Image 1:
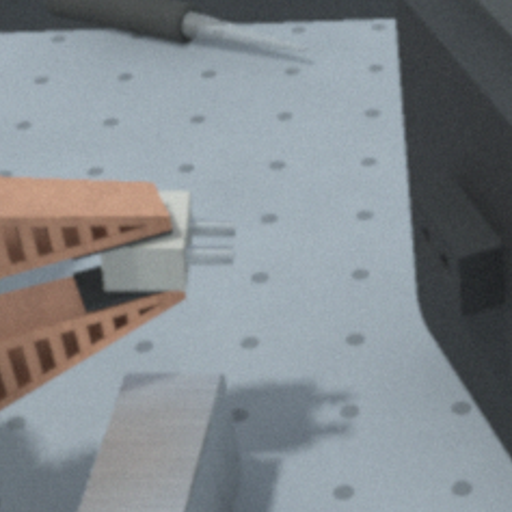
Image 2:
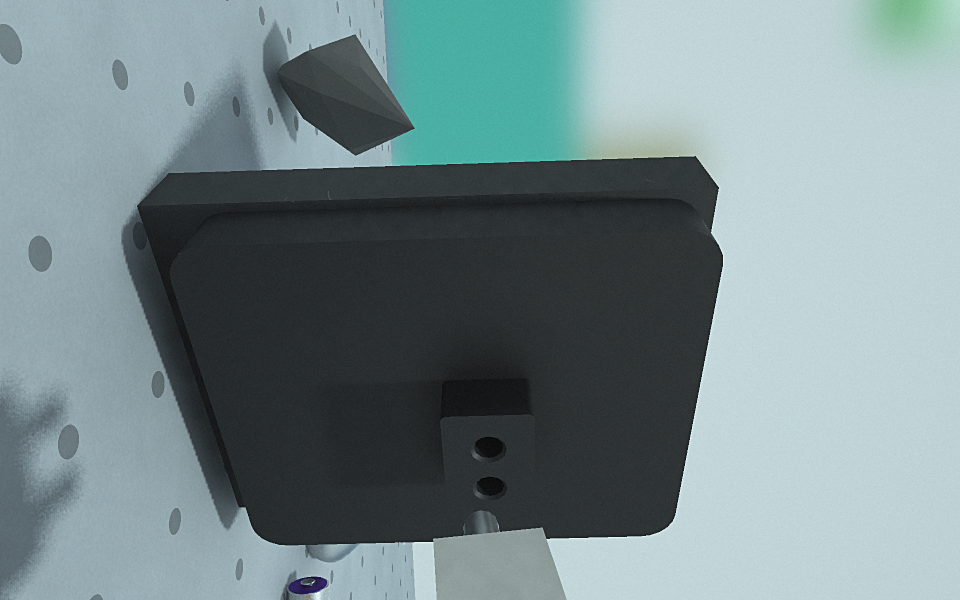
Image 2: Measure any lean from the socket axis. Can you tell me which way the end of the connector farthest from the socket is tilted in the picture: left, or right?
Right

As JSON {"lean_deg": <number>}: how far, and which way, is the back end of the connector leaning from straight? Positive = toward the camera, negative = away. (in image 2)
{"lean_deg": 19.0}

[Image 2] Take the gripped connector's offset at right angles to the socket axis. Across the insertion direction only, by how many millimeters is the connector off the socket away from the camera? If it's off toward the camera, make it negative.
-28.2 mm

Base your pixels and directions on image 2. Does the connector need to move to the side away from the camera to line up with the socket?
Yes

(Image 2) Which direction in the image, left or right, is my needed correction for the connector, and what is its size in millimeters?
Right, 1.4 mm

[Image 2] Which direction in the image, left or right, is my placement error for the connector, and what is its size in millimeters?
Left, 1.4 mm

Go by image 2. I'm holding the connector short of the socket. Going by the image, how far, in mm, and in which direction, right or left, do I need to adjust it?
1.4 mm, right
